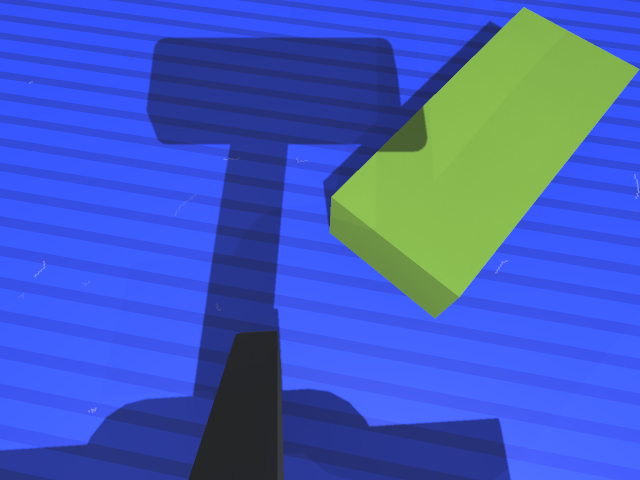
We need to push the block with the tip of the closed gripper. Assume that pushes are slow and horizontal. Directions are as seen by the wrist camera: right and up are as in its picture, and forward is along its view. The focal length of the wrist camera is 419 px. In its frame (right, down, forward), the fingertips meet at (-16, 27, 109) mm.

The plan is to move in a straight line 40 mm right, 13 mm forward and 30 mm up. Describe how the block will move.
It slides along with almost no turn.

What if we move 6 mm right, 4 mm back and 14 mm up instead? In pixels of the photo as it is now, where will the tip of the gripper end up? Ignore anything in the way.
(280, 292)

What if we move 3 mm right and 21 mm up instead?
(272, 263)

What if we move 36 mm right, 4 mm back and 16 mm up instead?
(401, 283)
